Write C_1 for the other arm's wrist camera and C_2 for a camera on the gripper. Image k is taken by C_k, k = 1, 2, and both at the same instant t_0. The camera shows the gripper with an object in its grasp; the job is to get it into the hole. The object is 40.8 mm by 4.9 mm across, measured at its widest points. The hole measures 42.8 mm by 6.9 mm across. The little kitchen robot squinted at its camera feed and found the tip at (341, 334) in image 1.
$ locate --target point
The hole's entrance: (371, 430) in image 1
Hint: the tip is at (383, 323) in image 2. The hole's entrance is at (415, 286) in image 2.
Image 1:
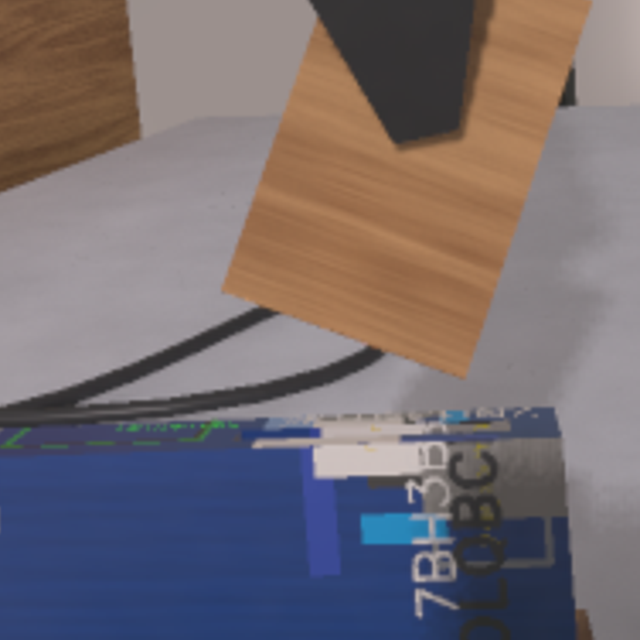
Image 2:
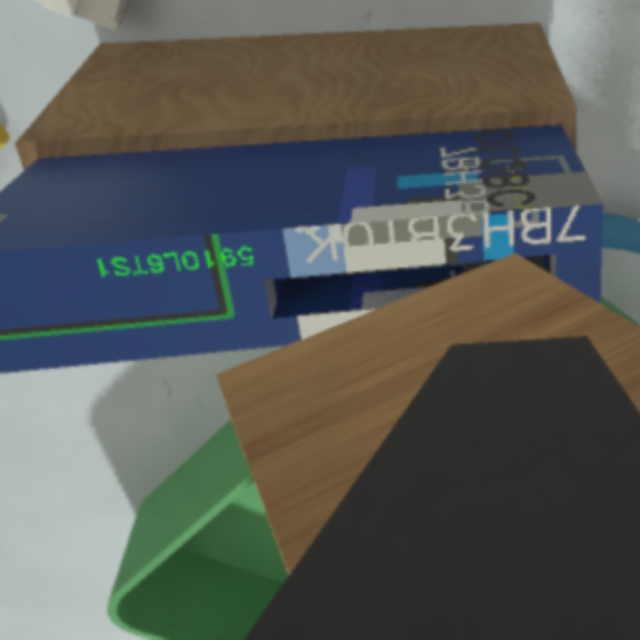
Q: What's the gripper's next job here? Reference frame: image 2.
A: Swing the object's rear end 22 degrees to the left and 12 degrees further from the camera, pivoting on its tip. Twist it 6 degrees clockwise, as seen from its rear end. Move the object 4 mm to the right and 4 mm further from the camera. Then push it straight in.
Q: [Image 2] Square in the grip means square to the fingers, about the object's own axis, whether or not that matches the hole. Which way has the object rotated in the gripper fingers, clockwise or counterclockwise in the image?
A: Clockwise
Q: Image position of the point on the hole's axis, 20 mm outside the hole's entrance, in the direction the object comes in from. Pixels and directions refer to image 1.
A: (361, 302)
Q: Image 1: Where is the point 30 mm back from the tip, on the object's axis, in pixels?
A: (402, 156)
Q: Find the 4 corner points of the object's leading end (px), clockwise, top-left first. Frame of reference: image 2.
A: (215, 373), (514, 252), (519, 283), (227, 408)
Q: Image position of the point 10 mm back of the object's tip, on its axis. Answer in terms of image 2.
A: (412, 355)
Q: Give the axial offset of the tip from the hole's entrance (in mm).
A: 14 mm
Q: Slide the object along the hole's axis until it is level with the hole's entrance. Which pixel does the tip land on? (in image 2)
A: (386, 265)
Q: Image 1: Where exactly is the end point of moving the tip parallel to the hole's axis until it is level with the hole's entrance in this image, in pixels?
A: (348, 425)
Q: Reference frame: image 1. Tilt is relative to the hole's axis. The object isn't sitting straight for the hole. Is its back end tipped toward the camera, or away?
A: Away
